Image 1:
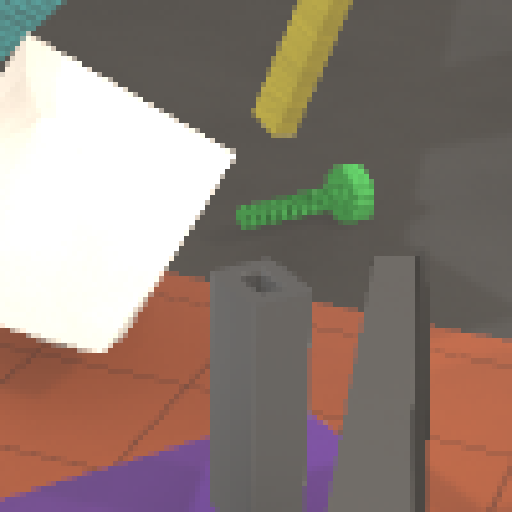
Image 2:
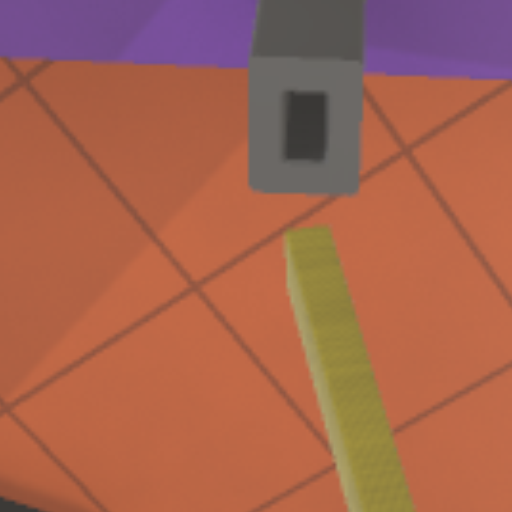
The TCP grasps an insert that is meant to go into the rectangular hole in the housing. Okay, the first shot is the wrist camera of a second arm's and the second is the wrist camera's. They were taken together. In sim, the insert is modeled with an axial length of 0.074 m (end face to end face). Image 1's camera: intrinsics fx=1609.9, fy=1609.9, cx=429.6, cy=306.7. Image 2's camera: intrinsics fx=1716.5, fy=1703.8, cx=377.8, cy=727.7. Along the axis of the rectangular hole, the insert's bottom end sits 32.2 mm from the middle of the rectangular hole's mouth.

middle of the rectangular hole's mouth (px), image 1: (261, 281)
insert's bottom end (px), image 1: (272, 126)
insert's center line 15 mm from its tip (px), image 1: (301, 57)
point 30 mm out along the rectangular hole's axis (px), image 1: (264, 137)
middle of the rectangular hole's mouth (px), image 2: (305, 128)
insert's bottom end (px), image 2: (307, 254)
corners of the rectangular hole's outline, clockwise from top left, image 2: (284, 92), (327, 94), (325, 162), (283, 160)
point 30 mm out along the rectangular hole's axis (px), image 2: (295, 241)
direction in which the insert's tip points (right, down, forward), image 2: [-0.22, -0.83, 0.51]
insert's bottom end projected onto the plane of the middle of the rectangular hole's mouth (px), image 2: (316, 131)
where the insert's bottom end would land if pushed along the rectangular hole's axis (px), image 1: (268, 280)
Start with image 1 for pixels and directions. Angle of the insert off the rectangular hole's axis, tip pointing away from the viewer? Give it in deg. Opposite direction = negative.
6
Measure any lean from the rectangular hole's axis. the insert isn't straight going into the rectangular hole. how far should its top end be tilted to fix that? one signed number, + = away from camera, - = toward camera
+6°
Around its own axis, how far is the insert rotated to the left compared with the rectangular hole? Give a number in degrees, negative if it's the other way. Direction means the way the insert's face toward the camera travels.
-3
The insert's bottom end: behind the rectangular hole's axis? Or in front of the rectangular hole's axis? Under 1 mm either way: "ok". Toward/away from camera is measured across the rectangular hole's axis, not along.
ok
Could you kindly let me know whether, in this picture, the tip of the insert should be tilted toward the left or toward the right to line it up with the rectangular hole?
The tip should be tilted toward the right.
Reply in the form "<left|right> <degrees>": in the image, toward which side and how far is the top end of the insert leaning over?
right 19
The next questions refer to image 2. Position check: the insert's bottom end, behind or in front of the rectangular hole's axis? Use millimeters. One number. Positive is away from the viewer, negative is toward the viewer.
0
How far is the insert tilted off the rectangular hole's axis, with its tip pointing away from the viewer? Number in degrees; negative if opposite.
-14
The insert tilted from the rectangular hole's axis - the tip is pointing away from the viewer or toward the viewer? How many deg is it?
14 degrees toward
